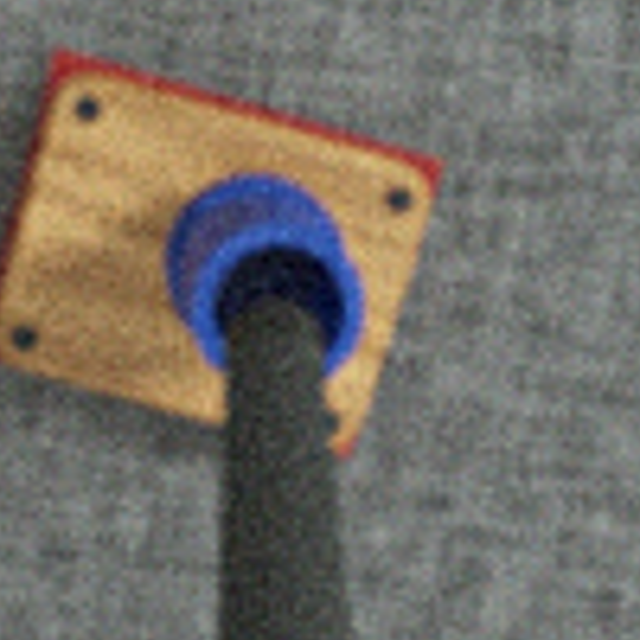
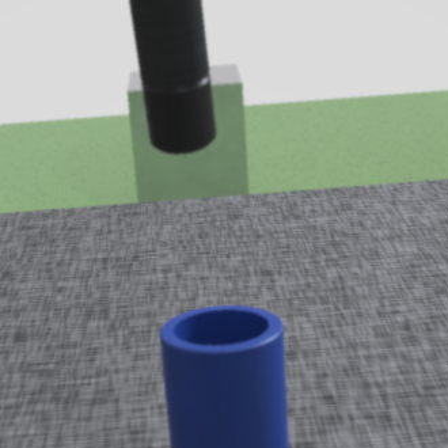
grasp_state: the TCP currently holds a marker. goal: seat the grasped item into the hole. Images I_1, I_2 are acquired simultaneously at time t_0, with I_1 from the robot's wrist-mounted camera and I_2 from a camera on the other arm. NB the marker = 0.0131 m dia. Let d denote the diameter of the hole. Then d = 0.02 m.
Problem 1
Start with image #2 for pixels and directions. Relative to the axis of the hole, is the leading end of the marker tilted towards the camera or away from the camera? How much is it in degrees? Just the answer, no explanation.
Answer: away, 12 degrees

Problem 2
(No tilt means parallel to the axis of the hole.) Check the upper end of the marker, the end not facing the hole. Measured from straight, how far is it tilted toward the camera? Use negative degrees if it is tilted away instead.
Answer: 12°

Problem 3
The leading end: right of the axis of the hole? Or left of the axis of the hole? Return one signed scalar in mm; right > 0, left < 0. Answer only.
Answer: -4.7

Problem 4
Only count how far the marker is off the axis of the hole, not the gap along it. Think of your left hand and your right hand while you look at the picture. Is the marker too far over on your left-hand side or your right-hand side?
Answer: It's too far over on the left-hand side.

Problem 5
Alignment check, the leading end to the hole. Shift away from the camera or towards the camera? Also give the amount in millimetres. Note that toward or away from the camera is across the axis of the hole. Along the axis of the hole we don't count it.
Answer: towards, 1.6 mm

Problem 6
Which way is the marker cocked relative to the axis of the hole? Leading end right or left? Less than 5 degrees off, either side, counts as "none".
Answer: none
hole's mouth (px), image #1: [278, 310]
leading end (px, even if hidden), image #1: [272, 346]
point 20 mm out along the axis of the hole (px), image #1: [292, 335]
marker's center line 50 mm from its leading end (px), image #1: [280, 522]
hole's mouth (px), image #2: [221, 327]
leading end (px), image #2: [183, 141]
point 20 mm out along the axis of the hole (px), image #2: [214, 234]
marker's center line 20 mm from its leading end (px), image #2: [170, 41]
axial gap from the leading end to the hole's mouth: 38.7 mm
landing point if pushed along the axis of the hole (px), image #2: [198, 326]
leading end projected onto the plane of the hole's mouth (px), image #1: [248, 296]

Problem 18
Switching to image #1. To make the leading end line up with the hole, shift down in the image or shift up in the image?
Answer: down

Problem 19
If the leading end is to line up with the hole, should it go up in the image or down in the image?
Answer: down

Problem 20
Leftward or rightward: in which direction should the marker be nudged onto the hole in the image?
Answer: Rightward

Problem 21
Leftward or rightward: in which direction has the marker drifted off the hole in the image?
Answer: Leftward
